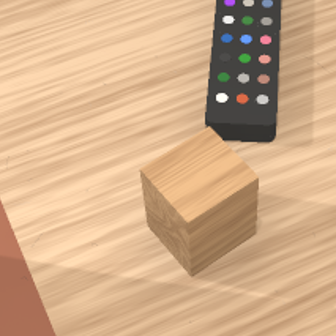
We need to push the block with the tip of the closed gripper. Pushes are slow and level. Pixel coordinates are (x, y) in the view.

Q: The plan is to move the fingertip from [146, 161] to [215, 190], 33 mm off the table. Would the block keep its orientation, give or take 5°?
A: No.

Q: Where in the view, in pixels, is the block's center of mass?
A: [200, 202]
